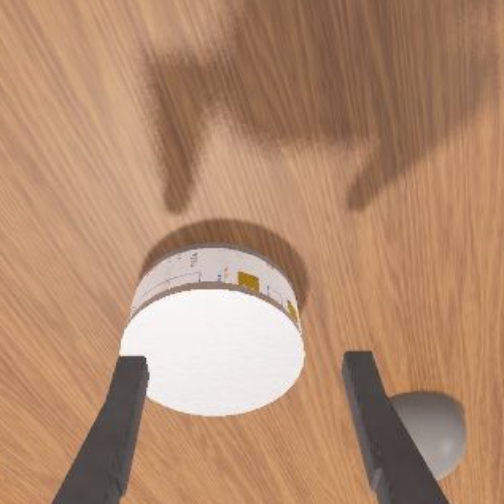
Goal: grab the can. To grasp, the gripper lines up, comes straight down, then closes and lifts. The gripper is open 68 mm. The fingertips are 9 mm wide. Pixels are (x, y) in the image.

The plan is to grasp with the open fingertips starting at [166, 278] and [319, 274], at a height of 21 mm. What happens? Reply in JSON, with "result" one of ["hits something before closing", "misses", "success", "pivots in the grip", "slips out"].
{"result": "hits something before closing"}
